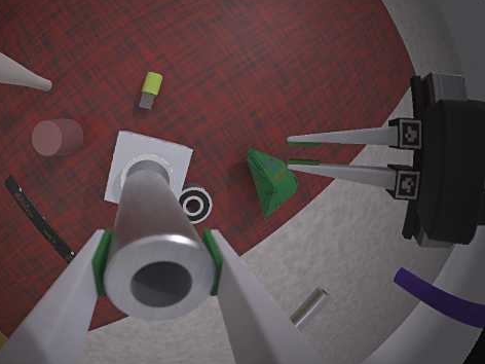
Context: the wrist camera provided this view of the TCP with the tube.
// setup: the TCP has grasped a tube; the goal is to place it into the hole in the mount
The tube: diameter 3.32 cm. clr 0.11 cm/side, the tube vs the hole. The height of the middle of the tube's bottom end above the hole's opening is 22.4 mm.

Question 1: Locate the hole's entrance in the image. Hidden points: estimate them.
(147, 182)
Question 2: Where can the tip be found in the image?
(145, 193)
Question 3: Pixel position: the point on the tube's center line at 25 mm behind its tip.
(147, 205)
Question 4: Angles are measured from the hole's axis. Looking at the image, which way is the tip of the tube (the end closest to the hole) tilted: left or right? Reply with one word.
left
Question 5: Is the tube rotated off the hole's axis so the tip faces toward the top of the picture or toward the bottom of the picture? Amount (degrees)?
0°
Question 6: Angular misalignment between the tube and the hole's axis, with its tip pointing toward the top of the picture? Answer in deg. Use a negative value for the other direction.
0
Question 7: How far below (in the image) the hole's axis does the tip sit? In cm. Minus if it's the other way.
0.26
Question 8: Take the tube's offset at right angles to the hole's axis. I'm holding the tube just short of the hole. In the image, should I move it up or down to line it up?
up
